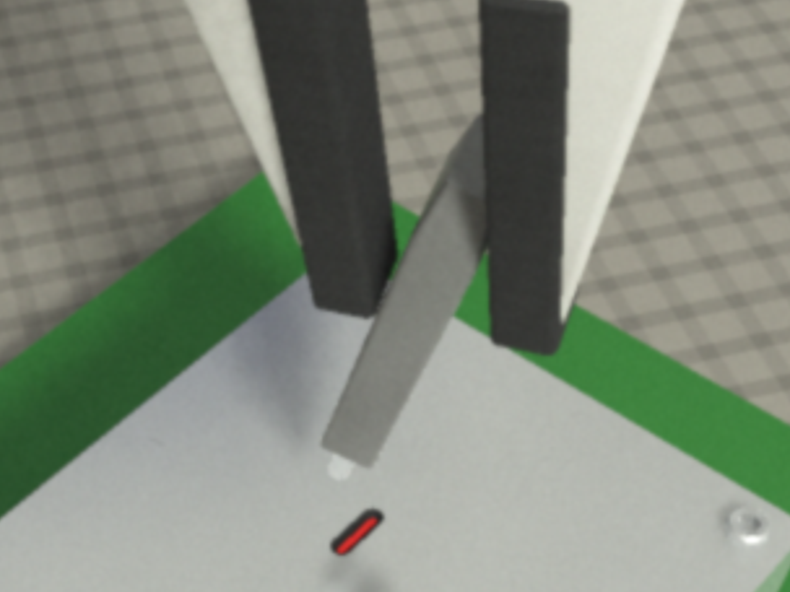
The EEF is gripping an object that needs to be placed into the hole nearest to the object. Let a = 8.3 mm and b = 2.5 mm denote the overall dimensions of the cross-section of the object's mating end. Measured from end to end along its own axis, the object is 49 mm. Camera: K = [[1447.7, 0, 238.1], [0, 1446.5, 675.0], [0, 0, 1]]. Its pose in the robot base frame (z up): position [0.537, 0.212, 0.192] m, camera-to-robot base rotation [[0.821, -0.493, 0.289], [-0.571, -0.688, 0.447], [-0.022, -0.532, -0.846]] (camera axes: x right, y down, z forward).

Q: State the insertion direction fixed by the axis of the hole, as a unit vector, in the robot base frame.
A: [0.00, 0.00, -1.00]

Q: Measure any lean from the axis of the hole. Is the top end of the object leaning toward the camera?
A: Yes

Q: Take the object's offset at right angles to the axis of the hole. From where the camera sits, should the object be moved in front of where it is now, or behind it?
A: in front

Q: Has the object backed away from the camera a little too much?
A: Yes

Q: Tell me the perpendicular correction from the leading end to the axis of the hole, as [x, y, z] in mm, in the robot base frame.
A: [-0.6, -3.5, 0.0]

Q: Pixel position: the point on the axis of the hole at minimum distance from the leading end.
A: (361, 473)

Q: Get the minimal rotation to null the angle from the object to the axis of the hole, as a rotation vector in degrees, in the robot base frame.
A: [-15, -4, 0]

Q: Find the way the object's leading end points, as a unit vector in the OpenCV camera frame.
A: [-0.18, 0.37, 0.91]

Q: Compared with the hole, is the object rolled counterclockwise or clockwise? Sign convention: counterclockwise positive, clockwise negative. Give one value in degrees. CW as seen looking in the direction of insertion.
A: 21

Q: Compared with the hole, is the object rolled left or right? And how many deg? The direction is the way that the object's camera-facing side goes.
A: 21° right

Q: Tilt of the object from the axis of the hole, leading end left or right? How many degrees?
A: 12° left

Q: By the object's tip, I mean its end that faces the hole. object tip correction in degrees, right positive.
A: 12

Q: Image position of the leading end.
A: (347, 452)

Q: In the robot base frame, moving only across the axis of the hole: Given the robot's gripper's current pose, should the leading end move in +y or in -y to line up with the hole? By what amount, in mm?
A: 3.5 mm -y

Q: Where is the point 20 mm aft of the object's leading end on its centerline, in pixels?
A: (394, 352)

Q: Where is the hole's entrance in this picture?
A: (357, 531)

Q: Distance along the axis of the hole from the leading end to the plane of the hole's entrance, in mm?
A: 10.8 mm

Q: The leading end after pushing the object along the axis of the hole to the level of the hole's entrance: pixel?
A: (343, 510)
